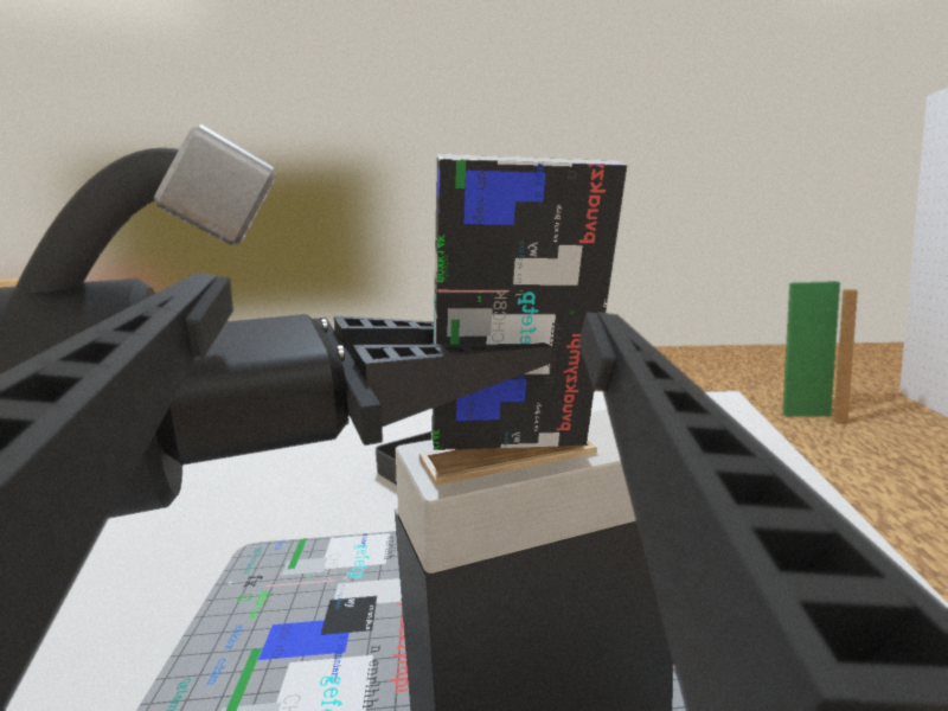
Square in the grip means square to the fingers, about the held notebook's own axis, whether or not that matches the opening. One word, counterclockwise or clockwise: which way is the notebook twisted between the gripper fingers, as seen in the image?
clockwise
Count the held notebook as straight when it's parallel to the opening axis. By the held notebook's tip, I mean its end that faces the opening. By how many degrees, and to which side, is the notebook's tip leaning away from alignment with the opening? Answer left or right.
2 degrees, left
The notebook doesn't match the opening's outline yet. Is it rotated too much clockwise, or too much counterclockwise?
It's rotated too much clockwise.
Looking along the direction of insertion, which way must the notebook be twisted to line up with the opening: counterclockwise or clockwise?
counterclockwise
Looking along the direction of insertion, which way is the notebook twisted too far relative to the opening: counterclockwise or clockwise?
clockwise
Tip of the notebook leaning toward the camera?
No
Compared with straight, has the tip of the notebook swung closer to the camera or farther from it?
farther
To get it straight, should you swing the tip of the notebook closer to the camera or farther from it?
closer
